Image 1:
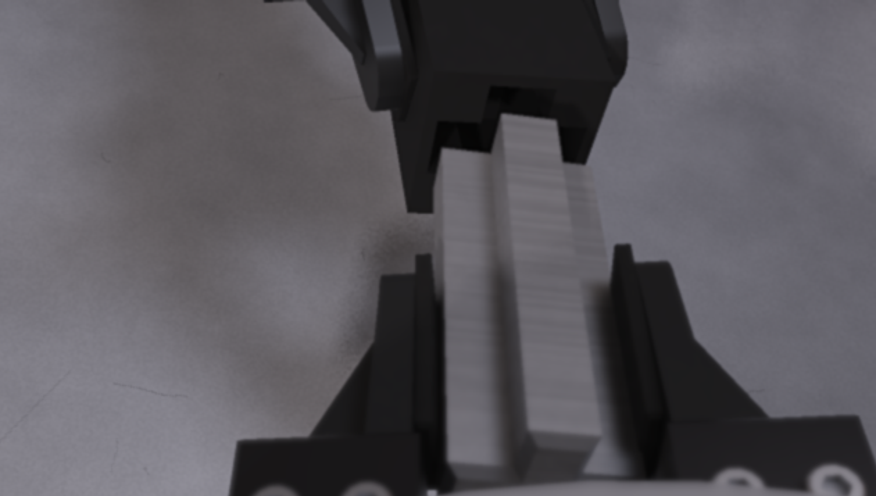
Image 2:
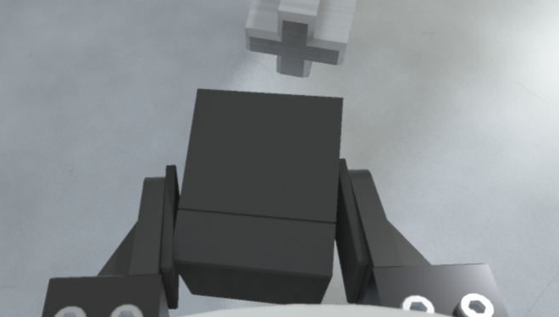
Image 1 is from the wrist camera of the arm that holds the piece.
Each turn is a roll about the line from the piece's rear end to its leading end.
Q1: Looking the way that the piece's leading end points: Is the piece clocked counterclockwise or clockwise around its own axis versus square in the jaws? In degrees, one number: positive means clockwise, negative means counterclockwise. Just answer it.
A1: 12.6
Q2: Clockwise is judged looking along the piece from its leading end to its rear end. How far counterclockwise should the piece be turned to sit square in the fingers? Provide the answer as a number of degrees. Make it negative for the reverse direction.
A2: -12.6
